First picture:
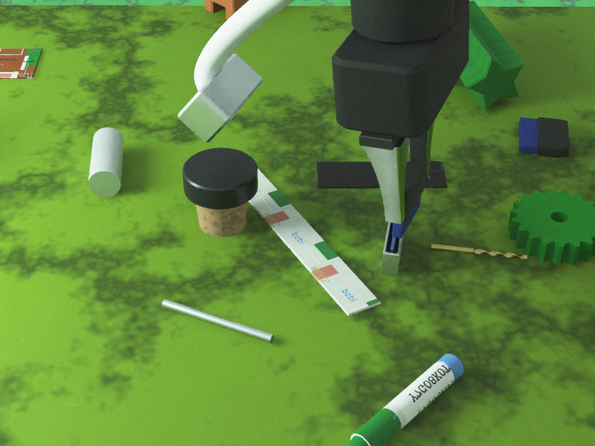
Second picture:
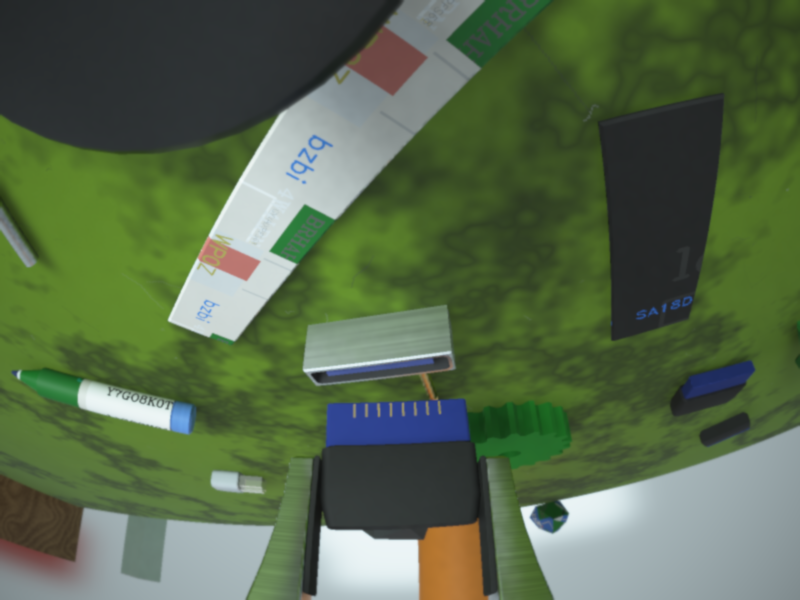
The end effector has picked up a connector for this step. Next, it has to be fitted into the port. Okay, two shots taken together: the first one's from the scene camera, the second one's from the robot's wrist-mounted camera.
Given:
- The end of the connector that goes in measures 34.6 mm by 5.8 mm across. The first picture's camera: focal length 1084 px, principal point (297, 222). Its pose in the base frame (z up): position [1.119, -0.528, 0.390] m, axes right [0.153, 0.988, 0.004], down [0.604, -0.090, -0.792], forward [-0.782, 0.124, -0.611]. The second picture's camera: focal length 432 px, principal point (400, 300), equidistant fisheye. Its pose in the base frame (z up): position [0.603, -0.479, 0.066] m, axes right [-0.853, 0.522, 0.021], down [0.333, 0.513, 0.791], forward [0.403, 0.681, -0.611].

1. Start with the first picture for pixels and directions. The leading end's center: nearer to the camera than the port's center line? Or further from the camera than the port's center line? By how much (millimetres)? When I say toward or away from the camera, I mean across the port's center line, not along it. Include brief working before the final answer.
The first picture: leading end at (406, 220), port at (394, 233)
The second picture: leading end at (396, 405), port at (378, 371)
Let g be the gap along the axis, d the offset away from the first picture's camera, and s the offset to the right in the first picture
s ≈ 5.9 mm
In the first picture it looks 7.6 mm out along the axis: 0.79 g + 0.62 d = 7.6
In the second picture it looks 4.5 mm across the axis (right is positive): 0.95 d + 0.31 s = 4.5
Solving: g = 7.4 mm, d = 2.8 mm
=> further, 2.8 mm
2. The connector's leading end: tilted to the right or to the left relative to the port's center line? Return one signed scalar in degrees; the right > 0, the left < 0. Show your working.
Leading end at (406, 220)
30 mm back along its center line: (410, 176)
If it were straight, that would be at (409, 176)
The difference has a component of 0.9 px to the right
At about 1.86 px/mm, that's 0.9 / 1.86 = 0.5 mm
Its rear end leans asin(0.5 / 30) = 1° that way, so its leading end points to the left
=> -1
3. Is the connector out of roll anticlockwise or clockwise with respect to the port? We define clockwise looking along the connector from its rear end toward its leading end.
clockwise
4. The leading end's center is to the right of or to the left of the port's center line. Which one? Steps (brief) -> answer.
Leading end at (406, 220), port at (394, 233)
Gap along the axis ≈ 7.4 mm
Pushed straight in, it lands at (405, 230)
Its miss has a component of 10.5 px to the right
Scale that way ≈ 1.79 px/mm
Offset = 10.5 / 1.79 = 5.9 mm
=> right
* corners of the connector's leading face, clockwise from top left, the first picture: (410, 202), (420, 205), (401, 239), (391, 236)
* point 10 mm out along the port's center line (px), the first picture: (395, 219)
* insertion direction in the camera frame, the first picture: [0.00, 0.79, 0.61]
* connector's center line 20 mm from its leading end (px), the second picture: (400, 482)
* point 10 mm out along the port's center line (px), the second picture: (378, 407)
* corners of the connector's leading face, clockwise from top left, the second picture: (326, 402), (466, 397), (463, 406), (330, 411)
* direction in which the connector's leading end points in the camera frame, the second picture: [-0.04, -0.80, 0.60]
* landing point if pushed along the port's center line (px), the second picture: (396, 379)
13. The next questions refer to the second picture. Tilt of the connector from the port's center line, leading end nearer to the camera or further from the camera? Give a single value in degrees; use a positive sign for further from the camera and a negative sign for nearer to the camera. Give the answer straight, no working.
-1
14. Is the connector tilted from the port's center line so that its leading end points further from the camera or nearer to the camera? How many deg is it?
nearer, 1 degree
